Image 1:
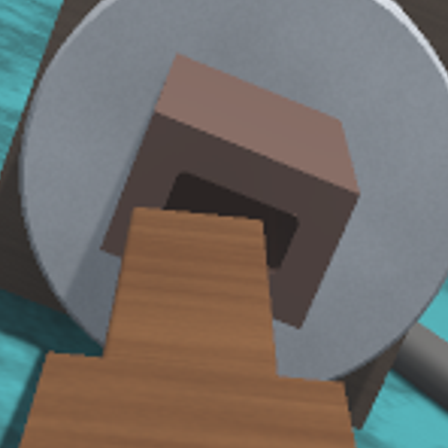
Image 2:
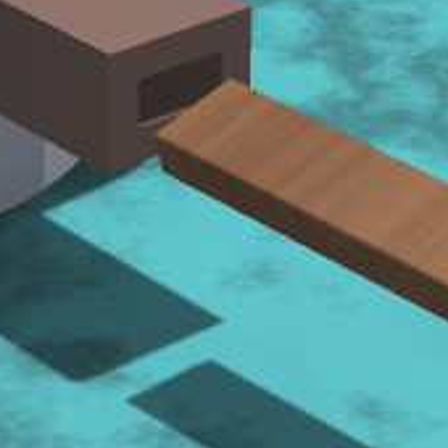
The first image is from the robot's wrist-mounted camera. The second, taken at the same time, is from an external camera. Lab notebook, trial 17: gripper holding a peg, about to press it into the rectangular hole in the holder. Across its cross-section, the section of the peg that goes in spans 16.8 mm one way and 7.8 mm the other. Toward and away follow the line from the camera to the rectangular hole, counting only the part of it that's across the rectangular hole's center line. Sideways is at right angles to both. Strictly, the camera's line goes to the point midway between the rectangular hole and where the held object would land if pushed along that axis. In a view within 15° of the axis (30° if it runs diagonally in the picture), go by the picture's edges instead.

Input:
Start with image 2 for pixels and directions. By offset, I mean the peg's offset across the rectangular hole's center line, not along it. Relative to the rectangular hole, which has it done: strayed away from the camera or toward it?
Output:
toward

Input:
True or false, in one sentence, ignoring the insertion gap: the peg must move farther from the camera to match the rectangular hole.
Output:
True, it must move farther from the camera.

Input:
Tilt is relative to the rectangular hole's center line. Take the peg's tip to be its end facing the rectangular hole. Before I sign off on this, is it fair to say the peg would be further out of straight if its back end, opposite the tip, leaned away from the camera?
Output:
Yes

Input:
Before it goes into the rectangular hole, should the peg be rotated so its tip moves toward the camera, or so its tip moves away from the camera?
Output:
It should be rotated so its tip moves away from the camera.

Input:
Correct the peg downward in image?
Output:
No

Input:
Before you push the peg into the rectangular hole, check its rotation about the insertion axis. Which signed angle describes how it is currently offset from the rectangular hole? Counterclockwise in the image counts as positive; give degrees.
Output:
+15.7°

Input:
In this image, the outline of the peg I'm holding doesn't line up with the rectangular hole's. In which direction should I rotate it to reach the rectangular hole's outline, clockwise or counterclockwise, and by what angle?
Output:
Clockwise, 15.7°.

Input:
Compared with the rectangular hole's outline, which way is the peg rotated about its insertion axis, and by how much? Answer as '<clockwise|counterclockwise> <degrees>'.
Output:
counterclockwise 15.7
